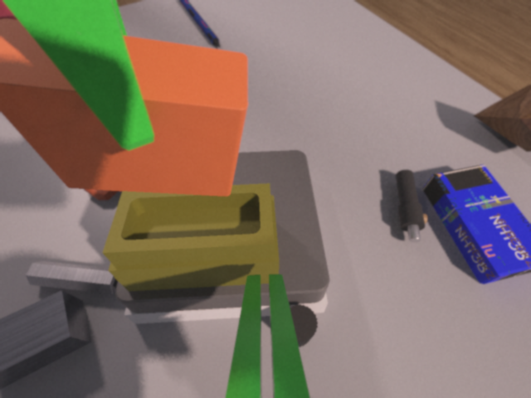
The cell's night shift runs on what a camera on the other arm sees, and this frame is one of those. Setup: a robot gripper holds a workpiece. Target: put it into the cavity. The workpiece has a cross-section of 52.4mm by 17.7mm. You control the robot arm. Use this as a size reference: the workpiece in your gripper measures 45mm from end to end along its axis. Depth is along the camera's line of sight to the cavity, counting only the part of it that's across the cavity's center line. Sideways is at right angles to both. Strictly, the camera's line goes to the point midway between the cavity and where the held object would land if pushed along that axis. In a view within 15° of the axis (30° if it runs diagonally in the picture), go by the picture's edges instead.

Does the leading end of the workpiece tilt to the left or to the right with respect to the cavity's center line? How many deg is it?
5° left
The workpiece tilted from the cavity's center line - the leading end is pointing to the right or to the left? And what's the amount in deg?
5° left
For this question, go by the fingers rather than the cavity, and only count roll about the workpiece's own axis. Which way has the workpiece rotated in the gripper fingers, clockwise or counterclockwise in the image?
Clockwise
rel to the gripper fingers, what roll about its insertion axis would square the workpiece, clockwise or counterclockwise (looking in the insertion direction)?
counterclockwise
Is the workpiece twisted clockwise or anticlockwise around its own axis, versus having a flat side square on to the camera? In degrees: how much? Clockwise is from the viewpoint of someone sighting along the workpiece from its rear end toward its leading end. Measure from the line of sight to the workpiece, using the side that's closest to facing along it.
19° clockwise
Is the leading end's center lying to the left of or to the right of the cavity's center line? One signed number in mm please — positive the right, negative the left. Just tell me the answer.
-6.8
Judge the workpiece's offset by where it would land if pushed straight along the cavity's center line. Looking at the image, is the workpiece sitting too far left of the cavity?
Yes
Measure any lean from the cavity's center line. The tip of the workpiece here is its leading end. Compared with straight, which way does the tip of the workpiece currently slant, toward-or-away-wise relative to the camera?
Away from the camera
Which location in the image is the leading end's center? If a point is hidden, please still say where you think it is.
(155, 169)
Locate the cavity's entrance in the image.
(193, 215)
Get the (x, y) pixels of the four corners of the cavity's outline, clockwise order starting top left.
(131, 198), (259, 192), (260, 233), (119, 240)
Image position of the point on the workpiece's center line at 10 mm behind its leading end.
(151, 154)
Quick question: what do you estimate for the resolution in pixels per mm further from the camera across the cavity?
1.9
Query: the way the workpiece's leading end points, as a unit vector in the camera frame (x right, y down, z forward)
[-0.20, 0.42, 0.89]
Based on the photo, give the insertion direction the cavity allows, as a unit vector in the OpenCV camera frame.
[0.00, 0.62, 0.78]
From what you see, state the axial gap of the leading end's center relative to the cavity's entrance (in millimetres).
27.8
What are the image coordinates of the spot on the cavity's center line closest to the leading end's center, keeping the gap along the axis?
(176, 169)
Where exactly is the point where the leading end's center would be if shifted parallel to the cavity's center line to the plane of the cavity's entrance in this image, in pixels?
(175, 215)
